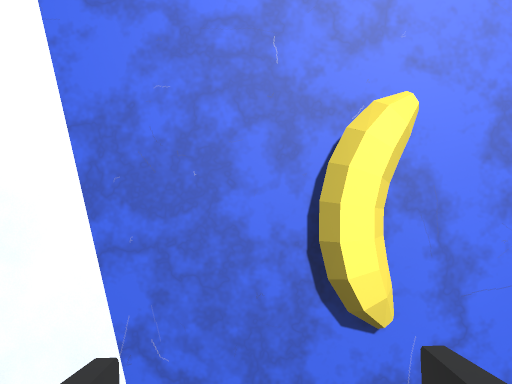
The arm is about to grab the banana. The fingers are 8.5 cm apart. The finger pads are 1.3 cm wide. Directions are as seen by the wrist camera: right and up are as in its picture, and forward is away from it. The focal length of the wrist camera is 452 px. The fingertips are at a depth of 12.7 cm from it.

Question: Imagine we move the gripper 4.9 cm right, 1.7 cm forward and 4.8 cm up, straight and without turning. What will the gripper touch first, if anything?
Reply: Nothing

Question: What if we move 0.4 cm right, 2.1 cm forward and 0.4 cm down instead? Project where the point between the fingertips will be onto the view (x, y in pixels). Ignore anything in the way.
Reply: (281, 359)

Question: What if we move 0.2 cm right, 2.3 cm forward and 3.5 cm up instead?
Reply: (272, 241)

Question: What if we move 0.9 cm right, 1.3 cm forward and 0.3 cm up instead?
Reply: (297, 348)

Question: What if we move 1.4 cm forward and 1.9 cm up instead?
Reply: (268, 295)

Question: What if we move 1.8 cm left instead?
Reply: (204, 373)

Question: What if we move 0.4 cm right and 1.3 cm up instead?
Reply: (283, 326)

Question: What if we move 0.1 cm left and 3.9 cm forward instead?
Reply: (263, 331)
